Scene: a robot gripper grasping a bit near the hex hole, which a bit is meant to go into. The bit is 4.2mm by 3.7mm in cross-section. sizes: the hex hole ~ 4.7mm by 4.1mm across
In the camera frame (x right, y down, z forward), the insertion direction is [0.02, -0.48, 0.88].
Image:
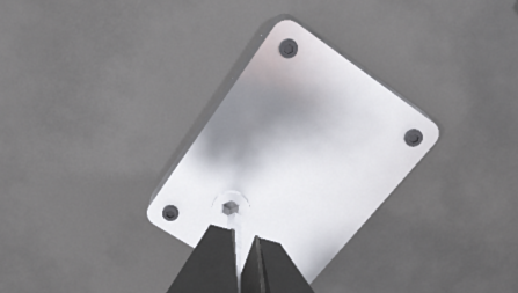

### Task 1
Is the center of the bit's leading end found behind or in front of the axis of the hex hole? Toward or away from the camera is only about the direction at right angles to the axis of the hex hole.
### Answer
Behind
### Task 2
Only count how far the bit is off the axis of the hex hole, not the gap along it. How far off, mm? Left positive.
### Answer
-1 mm
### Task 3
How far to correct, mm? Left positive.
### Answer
1 mm
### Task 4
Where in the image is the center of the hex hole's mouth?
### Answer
[230, 210]
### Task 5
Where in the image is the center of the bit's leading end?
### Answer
[234, 219]
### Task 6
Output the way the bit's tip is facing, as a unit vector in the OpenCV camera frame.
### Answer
[0.05, -0.43, 0.90]
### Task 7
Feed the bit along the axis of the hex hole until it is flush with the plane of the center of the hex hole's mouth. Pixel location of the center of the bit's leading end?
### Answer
[234, 215]
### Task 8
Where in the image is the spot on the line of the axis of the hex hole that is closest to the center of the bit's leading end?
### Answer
[230, 214]
